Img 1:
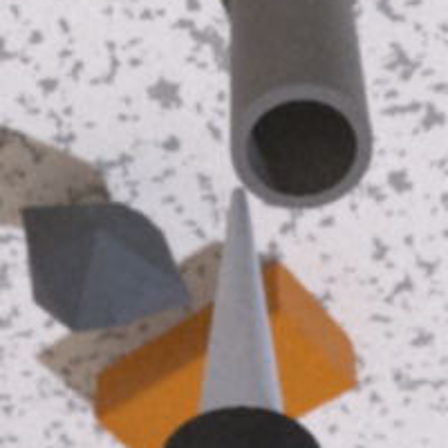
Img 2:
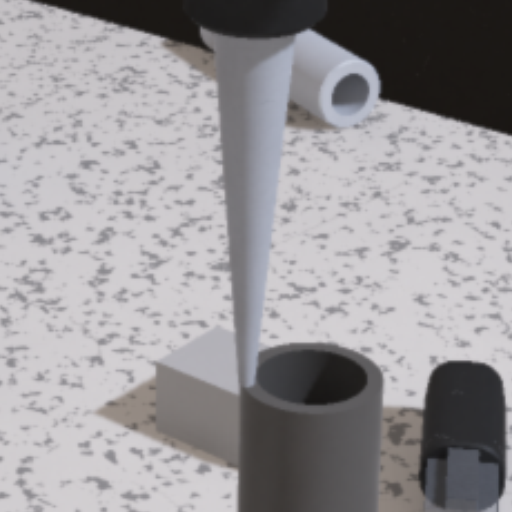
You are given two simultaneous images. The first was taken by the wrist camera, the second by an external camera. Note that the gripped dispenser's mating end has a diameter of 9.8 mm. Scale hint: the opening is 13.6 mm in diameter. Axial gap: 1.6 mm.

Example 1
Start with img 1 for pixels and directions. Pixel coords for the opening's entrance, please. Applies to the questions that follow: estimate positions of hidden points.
[301, 149]
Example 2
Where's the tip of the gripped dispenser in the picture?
[239, 193]
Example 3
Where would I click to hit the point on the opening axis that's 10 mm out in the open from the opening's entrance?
[304, 194]
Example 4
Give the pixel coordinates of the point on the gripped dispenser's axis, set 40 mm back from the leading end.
[241, 412]
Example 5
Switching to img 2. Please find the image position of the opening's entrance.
[311, 376]
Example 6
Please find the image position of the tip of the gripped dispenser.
[246, 382]
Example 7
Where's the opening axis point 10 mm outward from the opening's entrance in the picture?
[314, 302]
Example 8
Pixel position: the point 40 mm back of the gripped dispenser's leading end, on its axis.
[253, 71]
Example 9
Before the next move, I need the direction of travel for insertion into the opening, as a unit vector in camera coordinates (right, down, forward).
[-0.02, 0.96, 0.27]
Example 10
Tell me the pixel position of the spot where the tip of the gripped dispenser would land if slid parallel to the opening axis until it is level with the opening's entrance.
[246, 394]
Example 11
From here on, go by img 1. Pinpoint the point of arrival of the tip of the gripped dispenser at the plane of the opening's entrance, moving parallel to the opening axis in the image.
[239, 186]
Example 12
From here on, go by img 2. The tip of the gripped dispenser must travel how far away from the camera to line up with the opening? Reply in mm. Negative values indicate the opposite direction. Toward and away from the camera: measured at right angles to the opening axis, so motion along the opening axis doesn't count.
4.9
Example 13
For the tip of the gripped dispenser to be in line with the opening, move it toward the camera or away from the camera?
Away
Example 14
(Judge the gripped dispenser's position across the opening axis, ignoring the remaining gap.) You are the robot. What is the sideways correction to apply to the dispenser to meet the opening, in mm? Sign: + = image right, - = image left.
+7.9 mm
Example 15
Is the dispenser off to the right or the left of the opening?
It's off to the left.
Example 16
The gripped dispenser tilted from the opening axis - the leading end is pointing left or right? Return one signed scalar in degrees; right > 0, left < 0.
0
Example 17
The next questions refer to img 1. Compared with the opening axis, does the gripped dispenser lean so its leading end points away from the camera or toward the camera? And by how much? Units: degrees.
Toward, 1 degree
